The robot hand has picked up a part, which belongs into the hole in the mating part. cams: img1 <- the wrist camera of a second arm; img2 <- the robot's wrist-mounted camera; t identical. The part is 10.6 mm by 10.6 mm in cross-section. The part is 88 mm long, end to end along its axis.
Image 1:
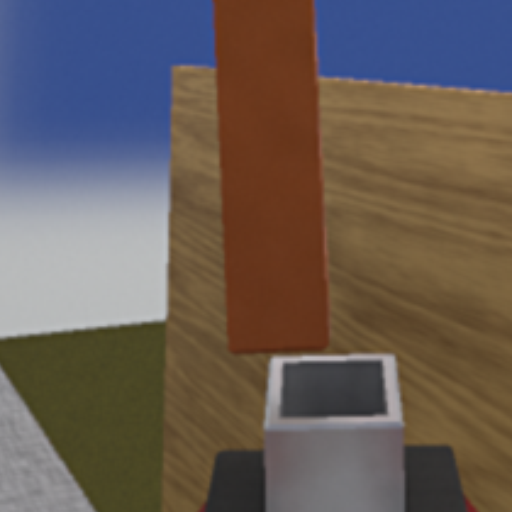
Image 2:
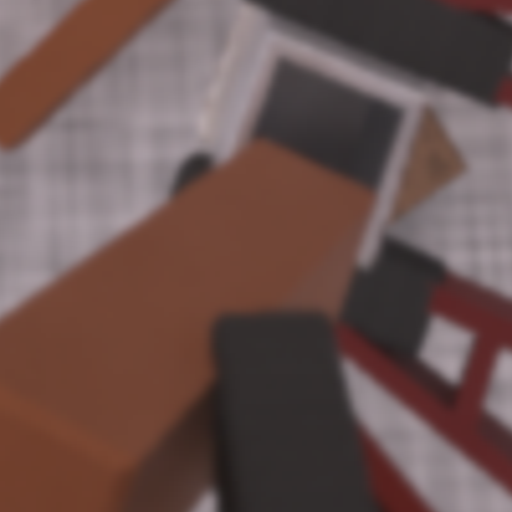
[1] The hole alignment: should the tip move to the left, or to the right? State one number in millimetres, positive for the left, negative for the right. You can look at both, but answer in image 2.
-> -2.0

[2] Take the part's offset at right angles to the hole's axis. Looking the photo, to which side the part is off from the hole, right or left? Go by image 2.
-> Left

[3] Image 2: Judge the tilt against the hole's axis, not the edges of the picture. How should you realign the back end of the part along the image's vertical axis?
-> Tilt it down

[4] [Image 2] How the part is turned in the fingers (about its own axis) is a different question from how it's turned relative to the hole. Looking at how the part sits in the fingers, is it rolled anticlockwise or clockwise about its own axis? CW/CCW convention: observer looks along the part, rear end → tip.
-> clockwise

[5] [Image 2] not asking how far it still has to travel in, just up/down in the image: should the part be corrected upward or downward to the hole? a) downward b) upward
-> b

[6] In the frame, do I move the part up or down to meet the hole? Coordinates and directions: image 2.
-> up

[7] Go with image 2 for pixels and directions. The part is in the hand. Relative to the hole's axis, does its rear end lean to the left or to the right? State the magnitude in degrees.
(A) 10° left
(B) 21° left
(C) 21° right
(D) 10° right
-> A

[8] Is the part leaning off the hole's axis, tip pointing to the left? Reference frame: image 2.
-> no
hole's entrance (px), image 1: (333,387)
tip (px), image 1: (281,338)
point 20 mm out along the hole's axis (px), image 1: (329,211)
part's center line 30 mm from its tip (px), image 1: (268,61)
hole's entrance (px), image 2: (319,149)
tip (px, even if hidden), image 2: (297,229)
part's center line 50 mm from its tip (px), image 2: (166,357)
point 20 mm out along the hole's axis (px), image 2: (324,193)
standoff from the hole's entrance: 5.8 mm
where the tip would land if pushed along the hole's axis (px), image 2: (296,215)
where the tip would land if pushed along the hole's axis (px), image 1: (282,388)
